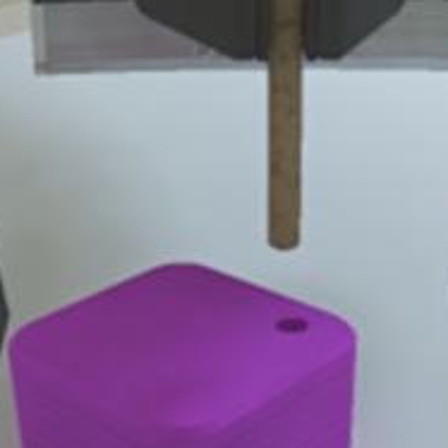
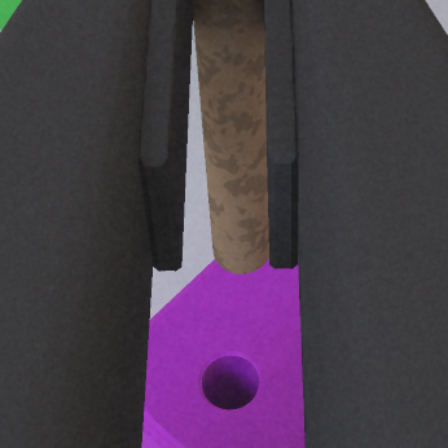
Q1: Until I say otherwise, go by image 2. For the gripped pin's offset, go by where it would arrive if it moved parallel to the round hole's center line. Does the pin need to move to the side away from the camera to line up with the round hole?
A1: No
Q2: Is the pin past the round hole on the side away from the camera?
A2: Yes
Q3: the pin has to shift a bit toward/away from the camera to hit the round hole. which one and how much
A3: toward, 5 mm
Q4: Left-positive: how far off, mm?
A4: -2 mm
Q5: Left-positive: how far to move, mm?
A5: 2 mm
